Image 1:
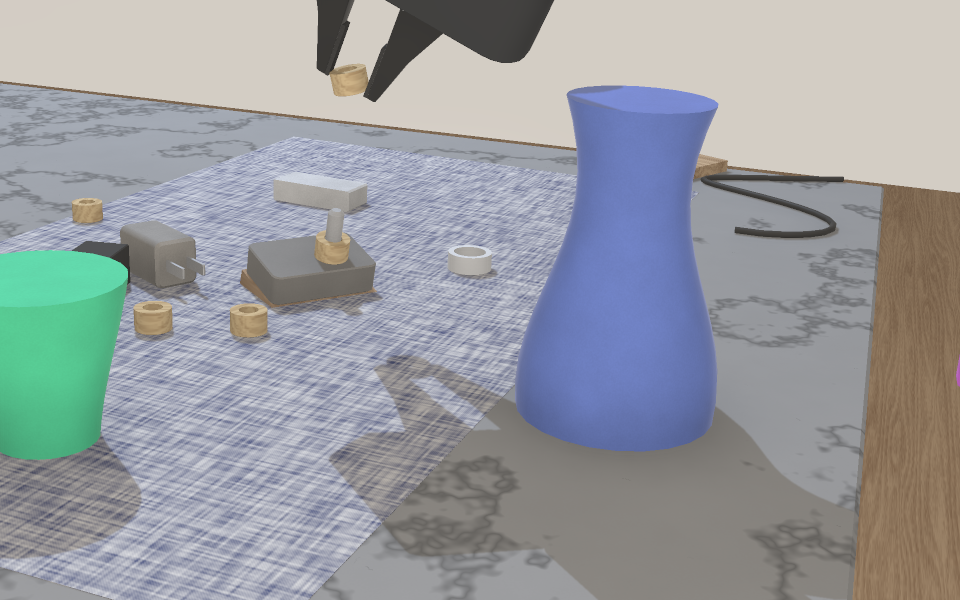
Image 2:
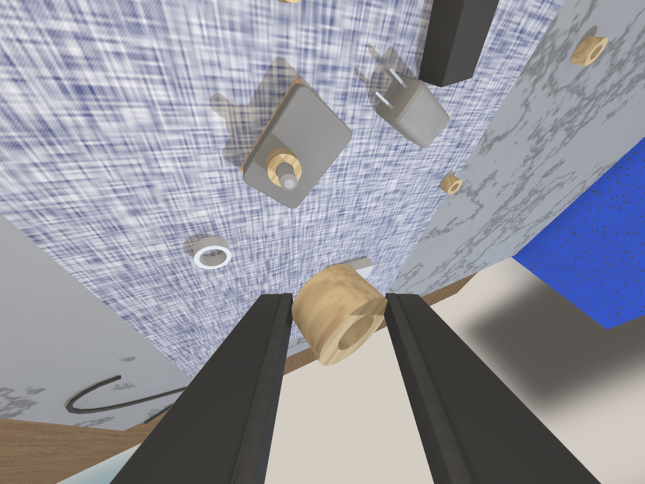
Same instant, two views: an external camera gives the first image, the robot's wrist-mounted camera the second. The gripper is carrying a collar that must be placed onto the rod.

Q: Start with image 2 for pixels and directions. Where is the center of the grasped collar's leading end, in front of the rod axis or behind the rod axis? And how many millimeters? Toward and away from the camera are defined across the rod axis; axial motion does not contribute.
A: 1.9 mm in front

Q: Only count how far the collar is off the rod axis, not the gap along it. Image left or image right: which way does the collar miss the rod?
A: Image left

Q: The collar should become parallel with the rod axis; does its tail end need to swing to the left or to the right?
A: left

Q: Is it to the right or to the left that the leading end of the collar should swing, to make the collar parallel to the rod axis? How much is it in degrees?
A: 19 degrees right
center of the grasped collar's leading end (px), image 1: (351, 91)
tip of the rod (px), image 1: (336, 210)
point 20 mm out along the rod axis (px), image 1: (340, 177)
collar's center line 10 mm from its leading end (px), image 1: (348, 72)
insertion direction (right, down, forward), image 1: [-0.16, 0.85, 0.50]
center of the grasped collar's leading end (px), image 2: (324, 294)
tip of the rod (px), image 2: (289, 184)
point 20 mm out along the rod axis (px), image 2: (296, 203)
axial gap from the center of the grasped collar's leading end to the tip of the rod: 70.5 mm
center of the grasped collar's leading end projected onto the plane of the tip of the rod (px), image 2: (286, 181)
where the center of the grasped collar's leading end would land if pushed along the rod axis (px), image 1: (337, 211)

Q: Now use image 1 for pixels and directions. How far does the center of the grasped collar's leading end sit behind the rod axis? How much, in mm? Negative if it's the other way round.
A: -2.0

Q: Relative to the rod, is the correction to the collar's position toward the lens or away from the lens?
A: Away from the lens
